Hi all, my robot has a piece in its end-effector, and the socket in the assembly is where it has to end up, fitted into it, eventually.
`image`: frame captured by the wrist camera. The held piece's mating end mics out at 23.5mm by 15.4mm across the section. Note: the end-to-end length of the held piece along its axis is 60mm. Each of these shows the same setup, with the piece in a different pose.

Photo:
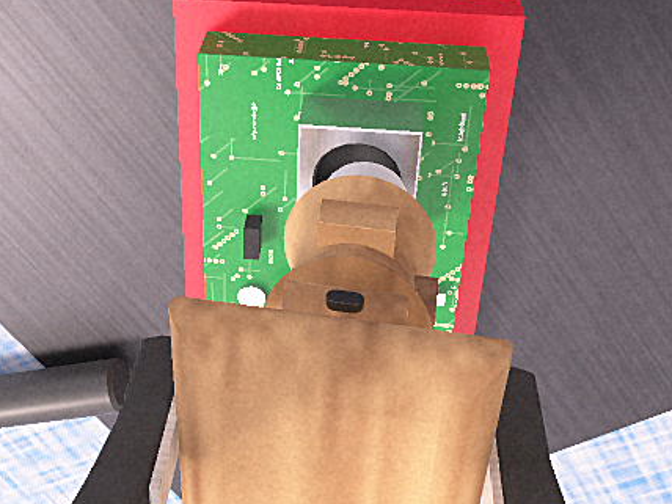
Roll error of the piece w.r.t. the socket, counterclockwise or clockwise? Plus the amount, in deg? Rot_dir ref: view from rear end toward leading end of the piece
0°
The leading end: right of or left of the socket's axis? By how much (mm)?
right, 2 mm
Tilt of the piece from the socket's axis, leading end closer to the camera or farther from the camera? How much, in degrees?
closer, 3°
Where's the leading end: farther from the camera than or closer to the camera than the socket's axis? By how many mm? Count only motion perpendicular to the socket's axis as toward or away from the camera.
0 mm
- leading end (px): (364, 210)
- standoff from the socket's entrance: 4 mm

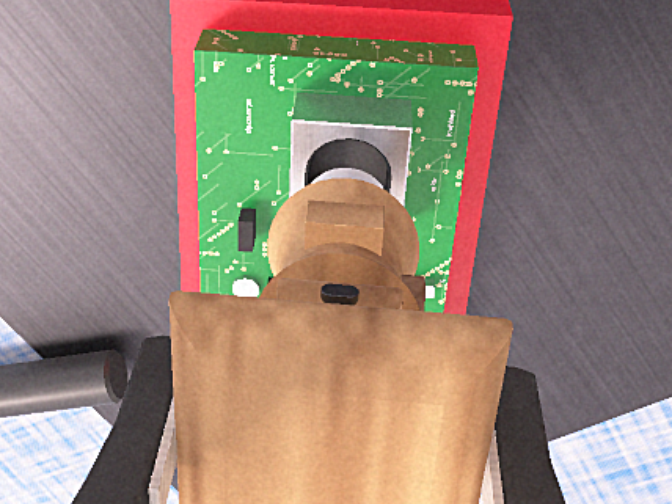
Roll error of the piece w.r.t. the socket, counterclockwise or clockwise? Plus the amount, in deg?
0°
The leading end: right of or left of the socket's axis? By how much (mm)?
0 mm
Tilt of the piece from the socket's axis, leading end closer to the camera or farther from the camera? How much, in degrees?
0°
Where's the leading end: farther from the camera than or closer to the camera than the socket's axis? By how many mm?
0 mm
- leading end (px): (345, 217)
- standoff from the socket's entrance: 8 mm
